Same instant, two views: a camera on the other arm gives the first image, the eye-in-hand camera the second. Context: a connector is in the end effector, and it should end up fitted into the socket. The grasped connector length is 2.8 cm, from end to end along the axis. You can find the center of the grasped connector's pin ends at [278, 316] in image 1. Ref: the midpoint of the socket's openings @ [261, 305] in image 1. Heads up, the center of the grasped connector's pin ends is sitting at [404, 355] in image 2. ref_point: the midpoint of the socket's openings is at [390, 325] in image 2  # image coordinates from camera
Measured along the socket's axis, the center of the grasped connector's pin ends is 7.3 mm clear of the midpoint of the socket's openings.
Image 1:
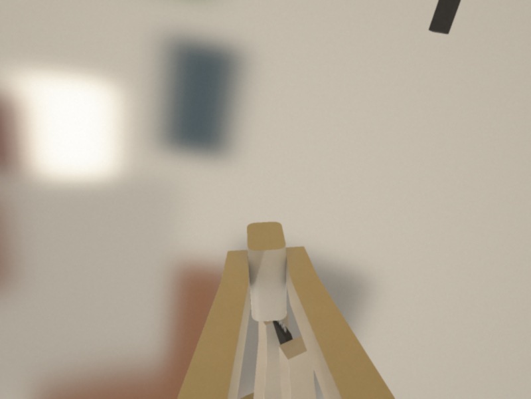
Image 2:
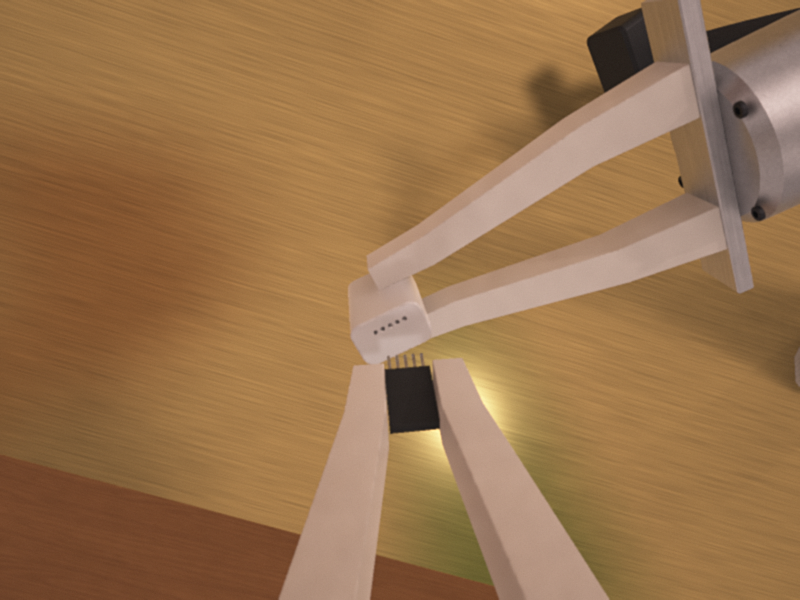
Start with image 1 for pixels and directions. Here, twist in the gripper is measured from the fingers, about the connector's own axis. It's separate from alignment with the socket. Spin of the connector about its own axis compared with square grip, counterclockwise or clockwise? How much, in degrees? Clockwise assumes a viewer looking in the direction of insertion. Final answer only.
Clockwise, 1°
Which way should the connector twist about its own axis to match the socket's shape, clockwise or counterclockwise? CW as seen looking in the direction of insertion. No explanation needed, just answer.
Counterclockwise
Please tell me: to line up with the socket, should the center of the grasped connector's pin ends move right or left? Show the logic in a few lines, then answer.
Tip at [278, 316], socket at [261, 305]
Gap along the axis ≈ 7.3 mm
Pushed straight in, it lands at [277, 304]
Its miss has a component of 16.5 px right
Scale that way ≈ 2.12 px/mm
Offset = 16.5 / 2.12 = 7.8 mm
Final answer: Left
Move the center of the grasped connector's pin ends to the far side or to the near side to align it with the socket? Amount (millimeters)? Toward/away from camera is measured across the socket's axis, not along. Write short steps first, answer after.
Image 1: tip at [278, 316], socket at [261, 305]
Image 2: tip at [404, 355], socket at [390, 325]
Let g be the gap along the axis, d the offset away from image 1's camera, and s the offset to the right in image 1
s ≈ 7.8 mm
In image 1 it looks 5.9 mm out along the axis: 0.76 g - 0.64 d + 0.02 s = 5.9
In image 2 it looks 2.6 mm across the axis (right is positive): -0.95 d + 0.31 s = 2.6
Solving: g = 7.4 mm, d = -0.2 mm
Final answer: Far side, 0.2 mm
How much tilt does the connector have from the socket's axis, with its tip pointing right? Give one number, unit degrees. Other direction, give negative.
-11
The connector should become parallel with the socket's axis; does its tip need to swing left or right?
Right
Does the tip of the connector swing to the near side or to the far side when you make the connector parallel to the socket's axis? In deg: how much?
Far side, 7°
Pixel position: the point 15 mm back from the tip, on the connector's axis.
[284, 336]
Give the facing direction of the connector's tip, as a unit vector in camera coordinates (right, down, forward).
[-0.22, -0.83, -0.51]
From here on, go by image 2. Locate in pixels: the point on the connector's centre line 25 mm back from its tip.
[413, 419]
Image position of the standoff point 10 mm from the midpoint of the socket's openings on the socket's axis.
[393, 340]
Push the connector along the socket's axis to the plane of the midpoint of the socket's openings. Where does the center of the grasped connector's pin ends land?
[402, 343]
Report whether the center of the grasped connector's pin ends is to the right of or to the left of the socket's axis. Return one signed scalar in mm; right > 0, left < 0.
2.5
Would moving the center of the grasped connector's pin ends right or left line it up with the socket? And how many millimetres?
Left, 2.5 mm
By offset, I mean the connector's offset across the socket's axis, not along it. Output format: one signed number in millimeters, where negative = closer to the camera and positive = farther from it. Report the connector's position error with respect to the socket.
7.4
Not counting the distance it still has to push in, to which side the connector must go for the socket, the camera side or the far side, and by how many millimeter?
To the camera side, 7.4 mm.
